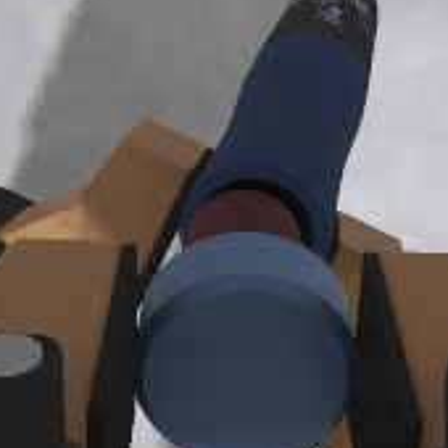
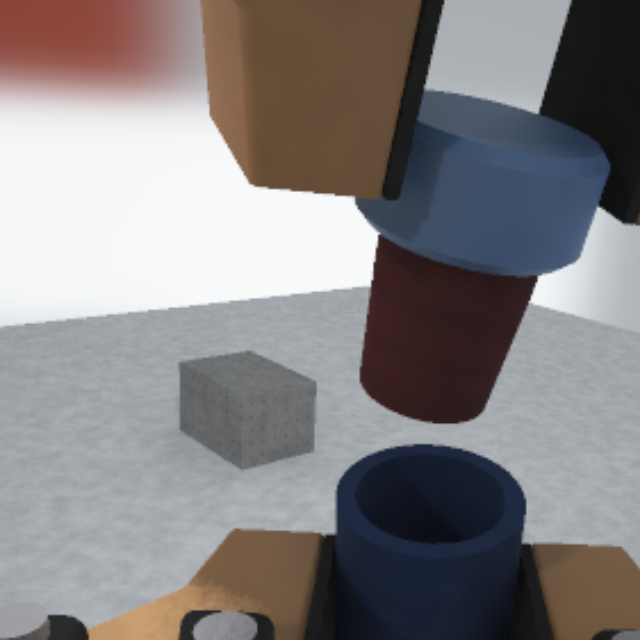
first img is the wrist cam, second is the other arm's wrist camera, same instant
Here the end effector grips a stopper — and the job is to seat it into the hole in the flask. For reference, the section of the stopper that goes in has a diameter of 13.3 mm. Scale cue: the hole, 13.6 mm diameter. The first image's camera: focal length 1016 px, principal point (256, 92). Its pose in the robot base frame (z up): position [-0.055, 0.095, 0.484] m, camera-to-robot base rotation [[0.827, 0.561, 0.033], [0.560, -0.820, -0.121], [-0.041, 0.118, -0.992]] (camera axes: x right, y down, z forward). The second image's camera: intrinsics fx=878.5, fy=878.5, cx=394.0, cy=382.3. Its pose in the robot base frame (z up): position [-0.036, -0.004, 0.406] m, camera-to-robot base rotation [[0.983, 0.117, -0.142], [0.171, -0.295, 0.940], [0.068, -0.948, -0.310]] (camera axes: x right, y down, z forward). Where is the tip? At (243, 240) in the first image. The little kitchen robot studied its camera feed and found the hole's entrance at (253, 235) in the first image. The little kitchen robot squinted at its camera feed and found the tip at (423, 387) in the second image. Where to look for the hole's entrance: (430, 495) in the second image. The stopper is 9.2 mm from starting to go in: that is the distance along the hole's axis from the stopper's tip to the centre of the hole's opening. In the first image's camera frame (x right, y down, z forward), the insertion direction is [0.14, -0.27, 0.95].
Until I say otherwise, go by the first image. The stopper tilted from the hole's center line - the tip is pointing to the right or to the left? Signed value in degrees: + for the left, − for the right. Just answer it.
10

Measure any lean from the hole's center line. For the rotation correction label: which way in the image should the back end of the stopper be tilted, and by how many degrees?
Left, 10°

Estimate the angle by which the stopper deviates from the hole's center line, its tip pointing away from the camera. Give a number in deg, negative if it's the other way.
-1

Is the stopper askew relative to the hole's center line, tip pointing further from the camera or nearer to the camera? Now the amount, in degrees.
1° nearer

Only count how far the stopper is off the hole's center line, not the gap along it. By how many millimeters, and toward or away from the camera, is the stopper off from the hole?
3.4 mm toward the camera.
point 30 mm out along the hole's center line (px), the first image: (202, 378)
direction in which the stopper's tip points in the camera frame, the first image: [-0.02, -0.34, 0.94]
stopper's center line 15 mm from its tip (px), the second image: (465, 228)
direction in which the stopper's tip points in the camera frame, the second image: [-0.21, 0.85, 0.47]
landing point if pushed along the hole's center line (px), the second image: (418, 474)
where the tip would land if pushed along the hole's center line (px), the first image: (256, 206)
